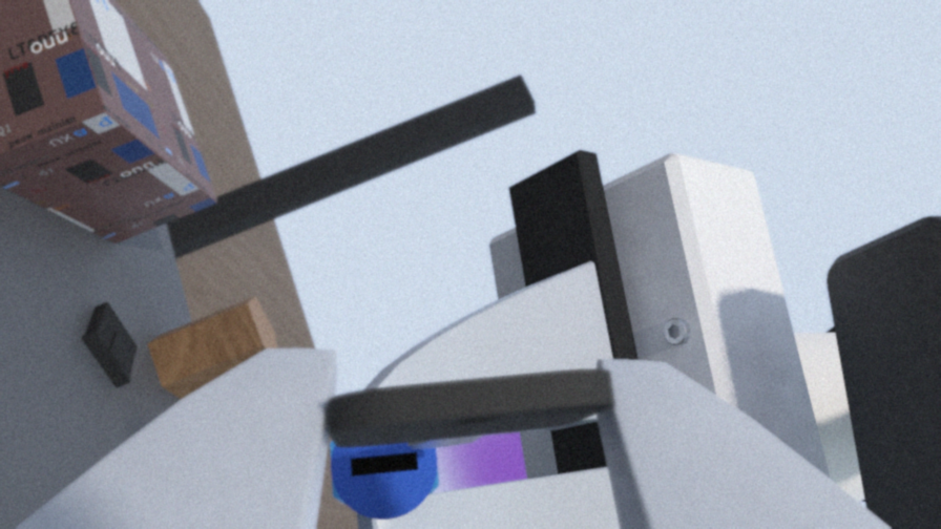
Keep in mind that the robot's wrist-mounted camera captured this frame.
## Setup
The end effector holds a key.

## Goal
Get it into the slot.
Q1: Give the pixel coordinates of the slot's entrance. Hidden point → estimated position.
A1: (384, 464)
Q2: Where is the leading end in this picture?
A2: (436, 440)
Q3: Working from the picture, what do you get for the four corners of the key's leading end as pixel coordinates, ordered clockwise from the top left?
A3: (426, 434), (445, 432), (447, 446), (427, 448)
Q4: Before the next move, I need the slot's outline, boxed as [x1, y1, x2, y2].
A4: [350, 451, 418, 476]
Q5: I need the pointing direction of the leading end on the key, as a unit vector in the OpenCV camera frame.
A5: [-0.11, 0.27, 0.96]
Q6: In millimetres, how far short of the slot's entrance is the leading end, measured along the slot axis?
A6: Can't tell exactly when looking along the axis: roughly 0 to 9 mm. A side view would settle it.
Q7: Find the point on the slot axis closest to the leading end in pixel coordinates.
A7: (383, 460)
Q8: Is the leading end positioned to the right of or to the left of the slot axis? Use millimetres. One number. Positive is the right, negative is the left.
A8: 7
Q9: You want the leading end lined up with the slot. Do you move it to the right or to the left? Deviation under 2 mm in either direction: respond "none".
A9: Left
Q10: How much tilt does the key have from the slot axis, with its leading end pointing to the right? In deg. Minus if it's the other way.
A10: -1.4
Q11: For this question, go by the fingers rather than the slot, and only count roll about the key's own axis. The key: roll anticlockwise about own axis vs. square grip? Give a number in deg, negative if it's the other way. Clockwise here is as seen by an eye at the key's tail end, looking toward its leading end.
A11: 7.6
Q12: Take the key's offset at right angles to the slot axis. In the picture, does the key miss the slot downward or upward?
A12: It misses upward in the picture.
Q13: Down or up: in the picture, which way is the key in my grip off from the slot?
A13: up
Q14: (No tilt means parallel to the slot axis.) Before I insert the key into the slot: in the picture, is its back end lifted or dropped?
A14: Dropped
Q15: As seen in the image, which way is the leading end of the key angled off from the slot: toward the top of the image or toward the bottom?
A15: top
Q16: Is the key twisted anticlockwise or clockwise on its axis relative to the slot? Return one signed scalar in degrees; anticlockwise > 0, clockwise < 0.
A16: 0.5
